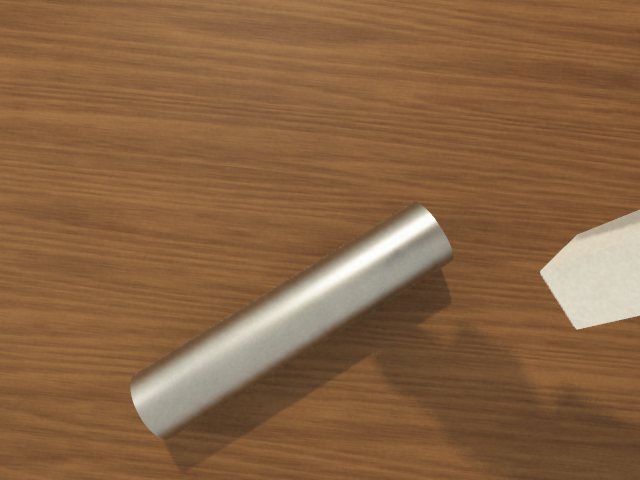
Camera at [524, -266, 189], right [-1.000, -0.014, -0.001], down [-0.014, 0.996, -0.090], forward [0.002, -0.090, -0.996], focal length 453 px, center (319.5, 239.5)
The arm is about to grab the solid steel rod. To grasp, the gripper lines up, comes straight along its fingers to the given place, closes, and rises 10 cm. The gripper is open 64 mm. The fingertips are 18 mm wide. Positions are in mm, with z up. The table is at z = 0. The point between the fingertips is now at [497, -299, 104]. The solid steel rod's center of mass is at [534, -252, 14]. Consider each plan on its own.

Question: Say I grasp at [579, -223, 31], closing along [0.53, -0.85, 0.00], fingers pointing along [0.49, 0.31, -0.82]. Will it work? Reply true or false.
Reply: false

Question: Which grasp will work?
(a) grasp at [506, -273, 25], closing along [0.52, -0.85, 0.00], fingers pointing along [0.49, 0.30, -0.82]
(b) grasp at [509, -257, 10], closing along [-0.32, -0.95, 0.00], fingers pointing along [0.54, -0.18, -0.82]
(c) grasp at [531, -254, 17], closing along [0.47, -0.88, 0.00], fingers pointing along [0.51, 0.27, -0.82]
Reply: (c)

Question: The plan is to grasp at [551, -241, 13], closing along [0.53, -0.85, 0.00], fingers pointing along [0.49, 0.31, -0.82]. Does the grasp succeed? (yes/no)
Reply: yes

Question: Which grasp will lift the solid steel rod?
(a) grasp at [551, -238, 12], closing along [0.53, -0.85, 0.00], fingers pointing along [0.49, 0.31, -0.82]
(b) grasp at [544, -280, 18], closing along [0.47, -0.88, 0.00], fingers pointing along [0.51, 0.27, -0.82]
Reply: (a)

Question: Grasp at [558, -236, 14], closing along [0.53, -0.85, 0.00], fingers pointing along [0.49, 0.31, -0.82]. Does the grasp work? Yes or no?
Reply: Yes

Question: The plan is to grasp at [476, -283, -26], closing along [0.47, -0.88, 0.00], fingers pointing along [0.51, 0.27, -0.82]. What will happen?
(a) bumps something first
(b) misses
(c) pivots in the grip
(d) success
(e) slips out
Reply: a

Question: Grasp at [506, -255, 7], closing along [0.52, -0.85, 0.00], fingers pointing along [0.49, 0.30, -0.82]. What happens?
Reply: It's held firmly, and lifts cleanly.

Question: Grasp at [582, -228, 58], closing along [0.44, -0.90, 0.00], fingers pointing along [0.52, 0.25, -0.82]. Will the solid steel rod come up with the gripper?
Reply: No.

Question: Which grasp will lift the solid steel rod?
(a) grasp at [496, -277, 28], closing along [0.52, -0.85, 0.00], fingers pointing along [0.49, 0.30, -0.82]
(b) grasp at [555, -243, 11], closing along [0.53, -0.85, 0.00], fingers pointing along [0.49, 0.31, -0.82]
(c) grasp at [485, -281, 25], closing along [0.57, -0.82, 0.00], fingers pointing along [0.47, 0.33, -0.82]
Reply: (b)
